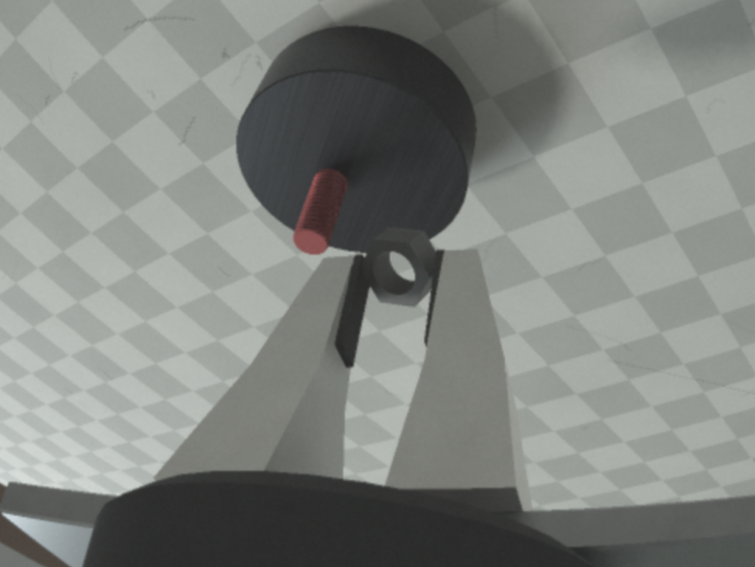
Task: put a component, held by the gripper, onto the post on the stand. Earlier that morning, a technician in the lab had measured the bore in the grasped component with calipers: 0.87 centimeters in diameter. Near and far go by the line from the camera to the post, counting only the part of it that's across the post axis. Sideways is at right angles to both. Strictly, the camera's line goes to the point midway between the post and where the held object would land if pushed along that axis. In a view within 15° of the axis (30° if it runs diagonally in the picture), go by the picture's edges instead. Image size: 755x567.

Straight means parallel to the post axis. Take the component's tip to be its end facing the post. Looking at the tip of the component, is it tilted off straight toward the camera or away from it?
Away

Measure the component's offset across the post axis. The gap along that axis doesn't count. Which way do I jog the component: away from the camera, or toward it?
away

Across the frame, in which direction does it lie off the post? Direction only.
right

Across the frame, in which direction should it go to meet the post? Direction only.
left

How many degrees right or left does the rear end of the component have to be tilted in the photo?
22° right.

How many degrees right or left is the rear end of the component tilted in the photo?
22° left.

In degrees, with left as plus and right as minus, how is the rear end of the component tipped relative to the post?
+22°
